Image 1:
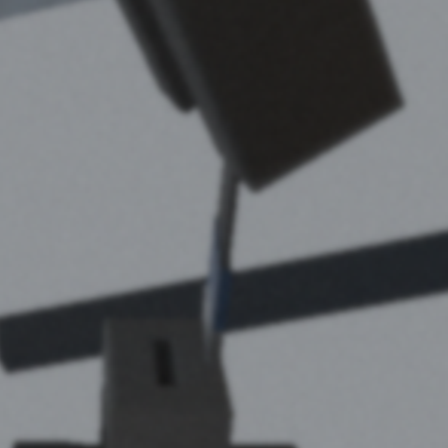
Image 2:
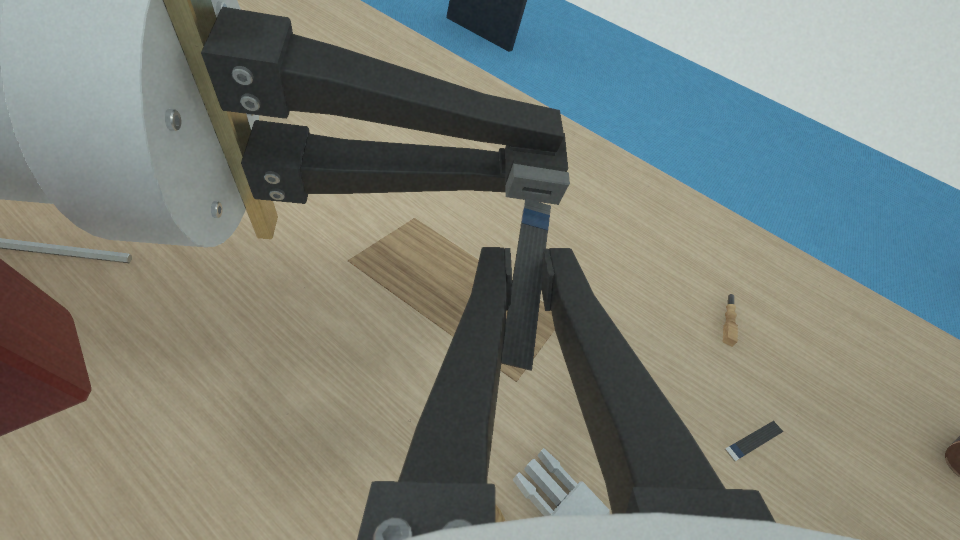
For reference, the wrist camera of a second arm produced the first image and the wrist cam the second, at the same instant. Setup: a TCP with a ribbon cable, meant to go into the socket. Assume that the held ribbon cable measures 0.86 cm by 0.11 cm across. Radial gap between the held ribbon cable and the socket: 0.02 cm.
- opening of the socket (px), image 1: [165, 360]
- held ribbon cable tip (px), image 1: [211, 343]
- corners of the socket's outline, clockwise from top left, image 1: [153, 337], [171, 337], [178, 384], [159, 384]
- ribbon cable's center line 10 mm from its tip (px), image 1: [223, 242]
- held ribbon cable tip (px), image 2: [537, 202]
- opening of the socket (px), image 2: [537, 191]
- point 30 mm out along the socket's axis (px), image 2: [541, 274]
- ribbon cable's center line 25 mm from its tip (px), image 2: [529, 267]
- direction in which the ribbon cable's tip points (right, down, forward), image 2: [0.16, -0.84, 0.52]
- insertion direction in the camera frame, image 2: [0.02, -0.86, 0.51]
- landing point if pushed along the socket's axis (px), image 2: [537, 200]
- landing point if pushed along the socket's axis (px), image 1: [210, 353]
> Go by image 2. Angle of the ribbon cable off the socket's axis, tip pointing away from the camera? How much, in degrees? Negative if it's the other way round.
+2
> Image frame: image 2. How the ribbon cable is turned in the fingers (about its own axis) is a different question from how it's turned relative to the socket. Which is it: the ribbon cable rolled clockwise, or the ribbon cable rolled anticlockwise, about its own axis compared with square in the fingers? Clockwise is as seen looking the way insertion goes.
clockwise
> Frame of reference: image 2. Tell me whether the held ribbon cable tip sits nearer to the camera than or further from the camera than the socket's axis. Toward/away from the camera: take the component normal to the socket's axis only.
further
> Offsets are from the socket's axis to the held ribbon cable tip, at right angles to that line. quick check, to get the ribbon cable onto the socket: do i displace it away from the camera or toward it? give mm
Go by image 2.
toward the camera, 4.3 mm
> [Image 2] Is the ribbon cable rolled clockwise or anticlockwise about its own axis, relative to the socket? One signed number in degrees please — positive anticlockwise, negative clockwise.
-2
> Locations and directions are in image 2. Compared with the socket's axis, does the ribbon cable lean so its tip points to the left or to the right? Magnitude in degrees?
8° right
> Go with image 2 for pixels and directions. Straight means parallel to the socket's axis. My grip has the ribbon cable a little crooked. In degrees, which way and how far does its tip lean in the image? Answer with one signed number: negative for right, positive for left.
-8°
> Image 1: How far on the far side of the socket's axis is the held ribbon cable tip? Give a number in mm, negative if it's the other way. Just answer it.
+1.9
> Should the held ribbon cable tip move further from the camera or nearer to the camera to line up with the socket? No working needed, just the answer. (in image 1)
nearer
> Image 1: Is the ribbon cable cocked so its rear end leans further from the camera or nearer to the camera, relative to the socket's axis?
nearer
